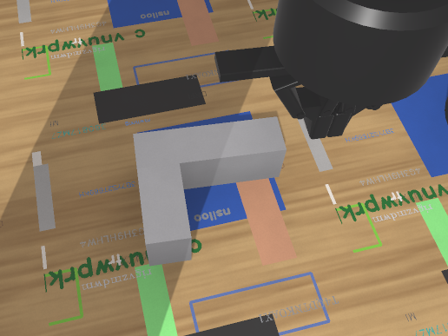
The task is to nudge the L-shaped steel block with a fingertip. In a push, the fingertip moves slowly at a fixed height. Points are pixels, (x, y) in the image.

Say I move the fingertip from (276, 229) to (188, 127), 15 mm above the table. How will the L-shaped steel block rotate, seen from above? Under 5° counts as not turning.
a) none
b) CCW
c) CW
b
